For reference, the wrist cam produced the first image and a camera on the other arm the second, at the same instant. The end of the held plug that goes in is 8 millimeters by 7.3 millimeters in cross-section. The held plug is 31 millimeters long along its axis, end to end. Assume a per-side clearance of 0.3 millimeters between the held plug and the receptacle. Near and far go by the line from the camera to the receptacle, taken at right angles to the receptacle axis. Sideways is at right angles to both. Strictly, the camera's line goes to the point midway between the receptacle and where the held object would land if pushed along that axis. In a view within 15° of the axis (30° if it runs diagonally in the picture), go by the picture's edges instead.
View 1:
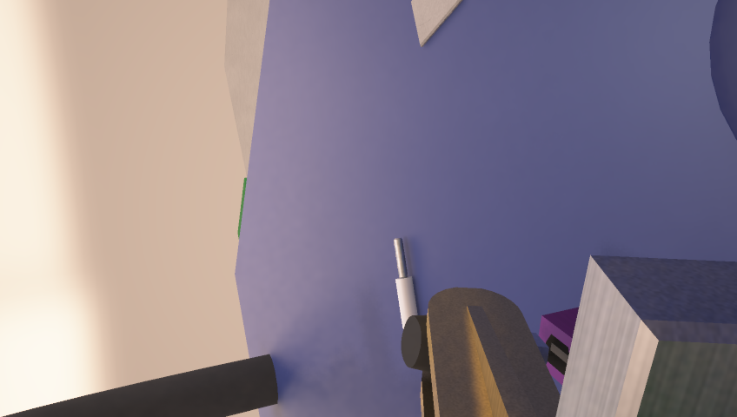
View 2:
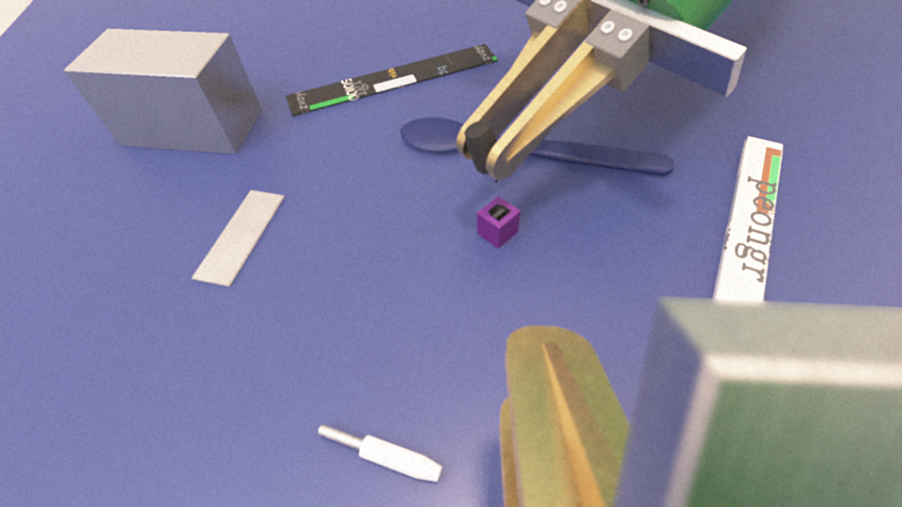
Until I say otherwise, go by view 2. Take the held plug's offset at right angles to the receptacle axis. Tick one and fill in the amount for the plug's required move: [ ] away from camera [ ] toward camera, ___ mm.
Toward camera, 6.7 mm
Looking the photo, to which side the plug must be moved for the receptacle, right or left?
Right
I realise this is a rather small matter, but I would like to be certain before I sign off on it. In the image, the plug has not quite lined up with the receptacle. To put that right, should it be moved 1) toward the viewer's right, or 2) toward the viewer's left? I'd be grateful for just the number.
1
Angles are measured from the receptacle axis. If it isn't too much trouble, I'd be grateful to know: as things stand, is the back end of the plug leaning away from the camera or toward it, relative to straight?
Away
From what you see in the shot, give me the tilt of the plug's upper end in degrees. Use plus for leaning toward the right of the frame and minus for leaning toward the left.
-16°
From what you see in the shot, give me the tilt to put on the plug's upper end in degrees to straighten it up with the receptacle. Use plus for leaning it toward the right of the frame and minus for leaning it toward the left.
16°
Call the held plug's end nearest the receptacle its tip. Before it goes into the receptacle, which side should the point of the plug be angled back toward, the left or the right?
It should be angled back toward the left.
